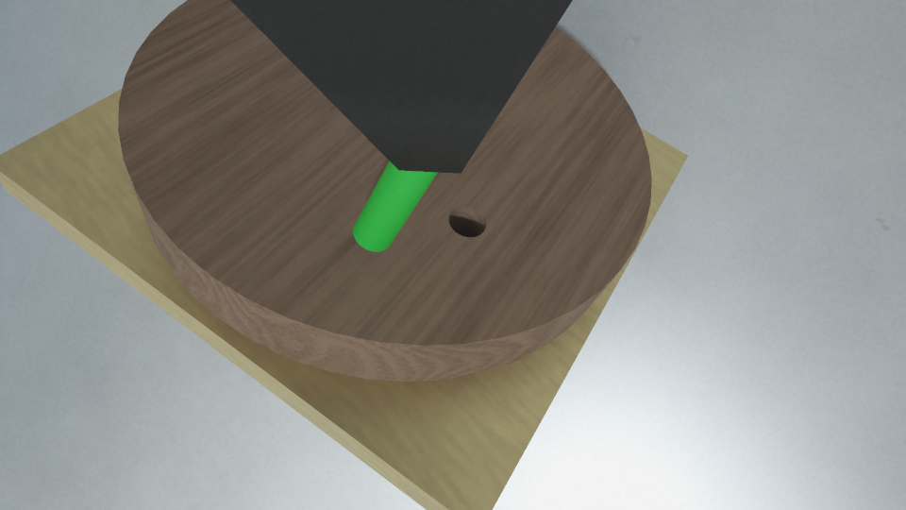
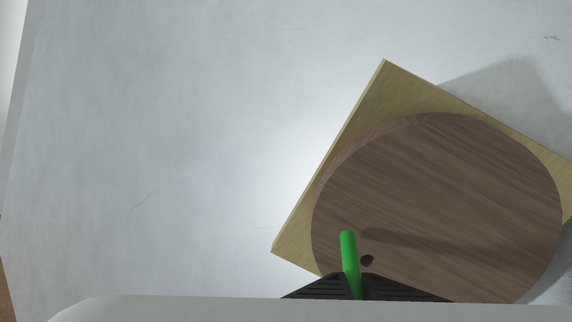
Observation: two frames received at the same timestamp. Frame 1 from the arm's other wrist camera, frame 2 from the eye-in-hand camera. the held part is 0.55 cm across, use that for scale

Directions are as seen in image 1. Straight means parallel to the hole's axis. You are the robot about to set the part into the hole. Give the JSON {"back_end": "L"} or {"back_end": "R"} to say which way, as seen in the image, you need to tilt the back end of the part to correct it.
{"back_end": "L"}

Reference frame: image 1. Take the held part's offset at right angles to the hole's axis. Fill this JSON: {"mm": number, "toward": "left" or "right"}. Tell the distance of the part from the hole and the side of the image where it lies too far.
{"mm": 12.4, "toward": "left"}

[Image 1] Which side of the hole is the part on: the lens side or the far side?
the lens side

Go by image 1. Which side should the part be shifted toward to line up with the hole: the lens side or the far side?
the far side

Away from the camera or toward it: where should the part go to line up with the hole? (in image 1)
Away from it

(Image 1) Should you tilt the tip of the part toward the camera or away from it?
away
